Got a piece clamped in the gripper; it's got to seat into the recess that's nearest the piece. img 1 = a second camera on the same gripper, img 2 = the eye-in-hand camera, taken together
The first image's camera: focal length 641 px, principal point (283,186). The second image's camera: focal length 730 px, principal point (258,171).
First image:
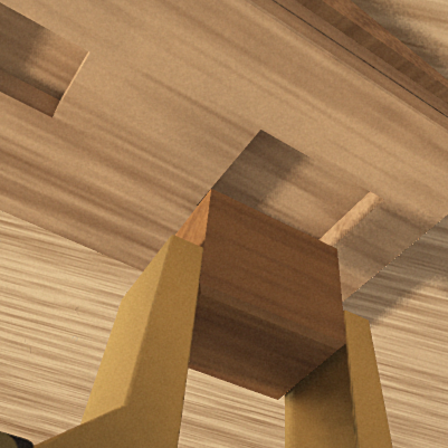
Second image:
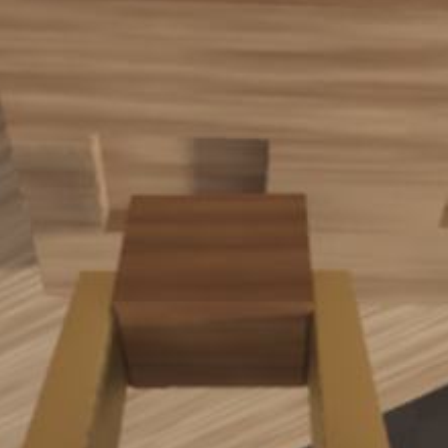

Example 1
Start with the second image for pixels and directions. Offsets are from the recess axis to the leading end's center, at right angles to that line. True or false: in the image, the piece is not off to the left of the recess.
True

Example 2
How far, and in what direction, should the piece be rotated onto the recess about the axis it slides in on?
2 degrees clockwise

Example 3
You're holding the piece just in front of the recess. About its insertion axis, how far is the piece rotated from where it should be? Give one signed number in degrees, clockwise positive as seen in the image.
-2°

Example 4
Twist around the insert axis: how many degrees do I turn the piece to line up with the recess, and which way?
2°, clockwise

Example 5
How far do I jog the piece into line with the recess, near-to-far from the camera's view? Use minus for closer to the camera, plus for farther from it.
+3.9 mm

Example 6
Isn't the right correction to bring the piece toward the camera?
No
